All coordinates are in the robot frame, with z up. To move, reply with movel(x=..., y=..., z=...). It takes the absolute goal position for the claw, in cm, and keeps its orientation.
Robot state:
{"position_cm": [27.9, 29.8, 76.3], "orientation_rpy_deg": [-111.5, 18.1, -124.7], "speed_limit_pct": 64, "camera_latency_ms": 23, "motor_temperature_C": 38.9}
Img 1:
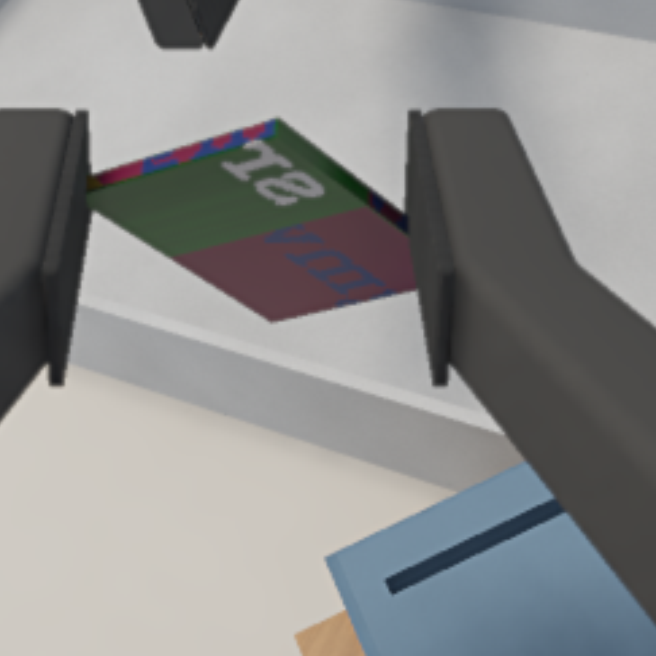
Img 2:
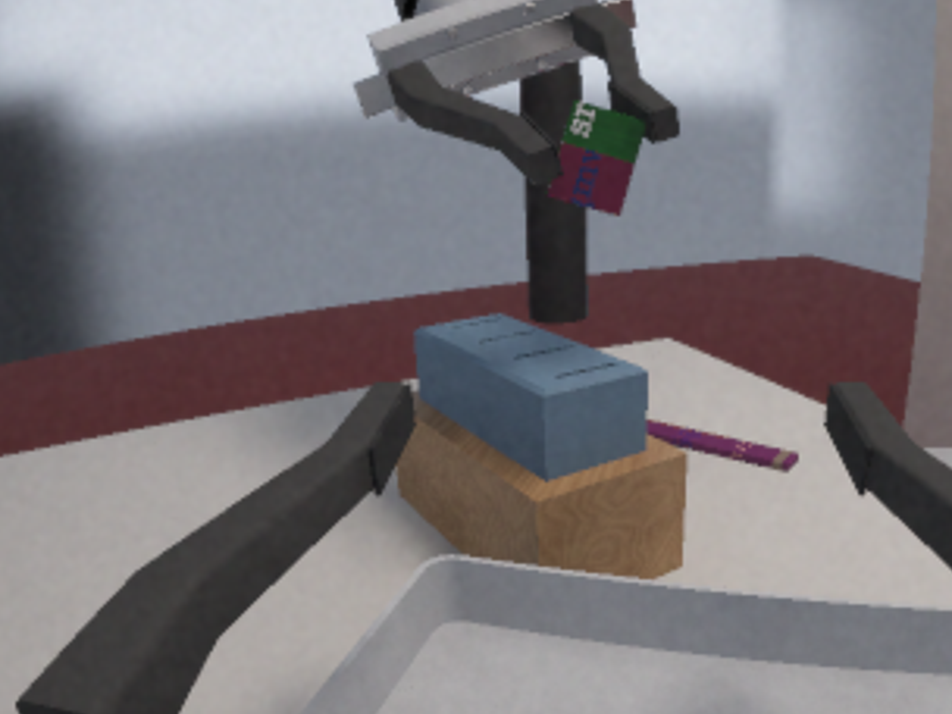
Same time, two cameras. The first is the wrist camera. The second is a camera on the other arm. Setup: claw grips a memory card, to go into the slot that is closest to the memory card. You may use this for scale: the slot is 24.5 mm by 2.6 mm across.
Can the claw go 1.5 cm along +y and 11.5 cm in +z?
movel(x=27.9, y=31.3, z=87.8)
